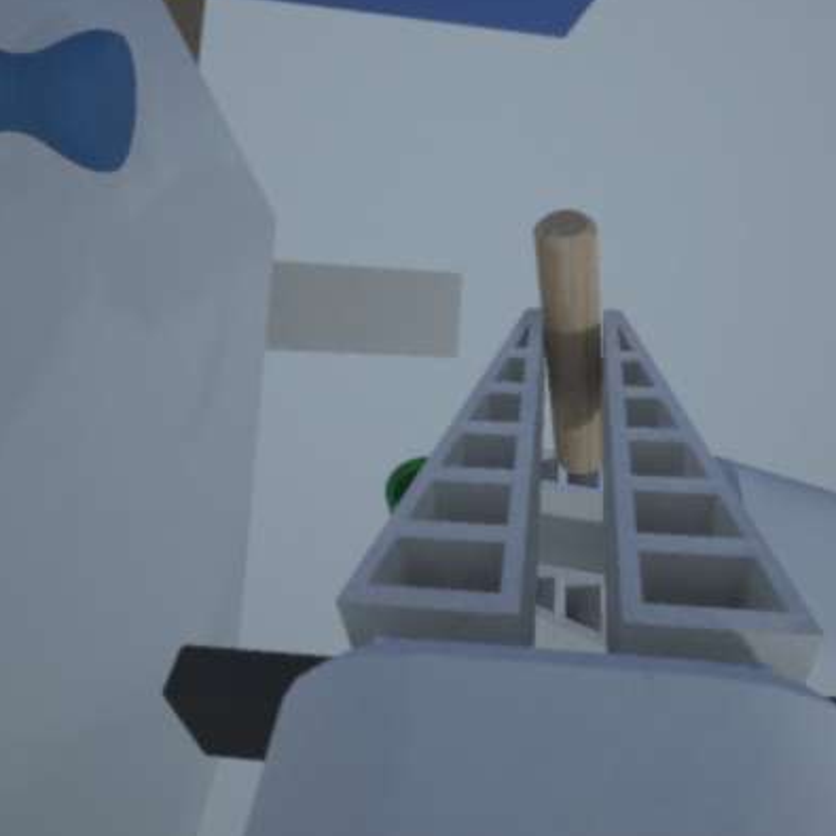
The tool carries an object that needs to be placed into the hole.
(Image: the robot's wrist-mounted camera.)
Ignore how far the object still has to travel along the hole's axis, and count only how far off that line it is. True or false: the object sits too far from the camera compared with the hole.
True

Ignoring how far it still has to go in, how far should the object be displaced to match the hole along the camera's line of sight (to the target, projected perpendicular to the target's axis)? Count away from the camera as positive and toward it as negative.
-1.3 mm

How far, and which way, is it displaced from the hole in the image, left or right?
33.3 mm right

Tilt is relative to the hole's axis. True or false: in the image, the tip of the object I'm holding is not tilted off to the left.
True

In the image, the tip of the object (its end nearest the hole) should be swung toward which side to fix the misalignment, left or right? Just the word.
left
